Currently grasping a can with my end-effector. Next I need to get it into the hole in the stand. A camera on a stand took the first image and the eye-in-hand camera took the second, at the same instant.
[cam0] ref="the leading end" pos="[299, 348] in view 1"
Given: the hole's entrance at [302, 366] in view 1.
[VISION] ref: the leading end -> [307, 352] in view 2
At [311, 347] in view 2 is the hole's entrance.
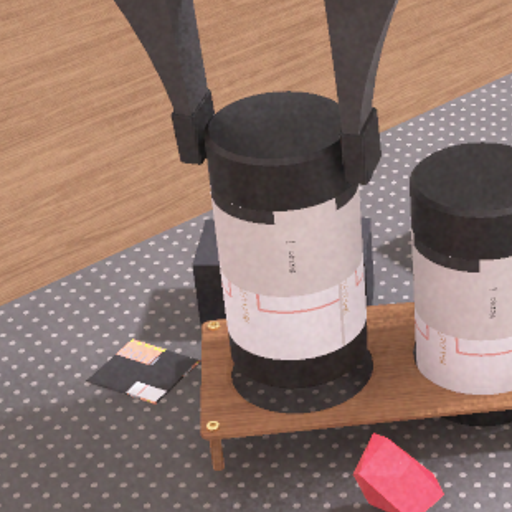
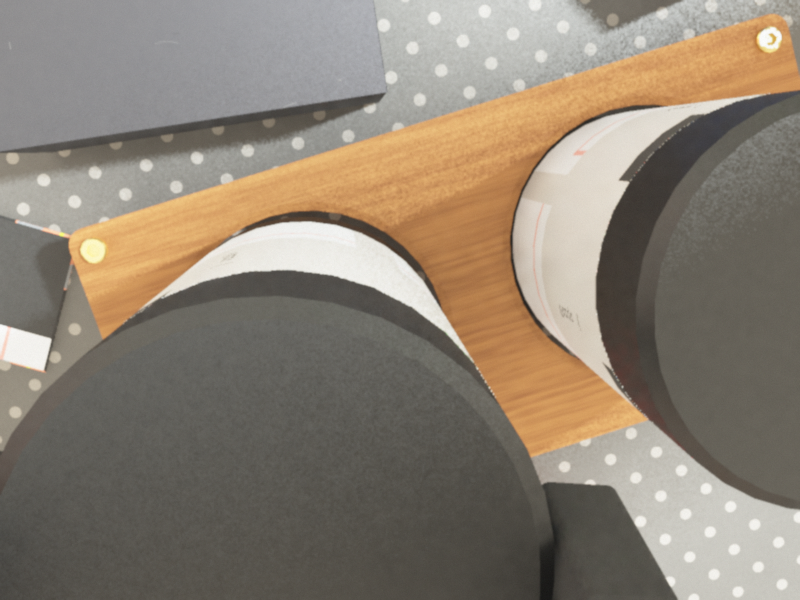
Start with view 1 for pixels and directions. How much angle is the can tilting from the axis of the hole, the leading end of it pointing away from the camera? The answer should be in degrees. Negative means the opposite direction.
0
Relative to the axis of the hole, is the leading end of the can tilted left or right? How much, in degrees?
0°
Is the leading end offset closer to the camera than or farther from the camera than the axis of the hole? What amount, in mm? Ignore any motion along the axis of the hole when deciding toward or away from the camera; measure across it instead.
farther, 1.1 mm
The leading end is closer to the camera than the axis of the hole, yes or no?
no
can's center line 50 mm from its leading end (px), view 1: [291, 255]
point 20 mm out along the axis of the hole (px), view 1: [299, 330]
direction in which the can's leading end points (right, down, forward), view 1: [0.00, 0.83, 0.55]
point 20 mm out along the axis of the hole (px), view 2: [308, 366]
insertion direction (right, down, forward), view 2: [-0.07, -0.16, 0.98]
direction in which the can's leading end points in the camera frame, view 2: [-0.07, -0.16, 0.98]
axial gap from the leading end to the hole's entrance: 9.5 mm
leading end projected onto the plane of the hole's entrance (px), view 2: [308, 343]
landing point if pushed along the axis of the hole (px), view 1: [301, 365]
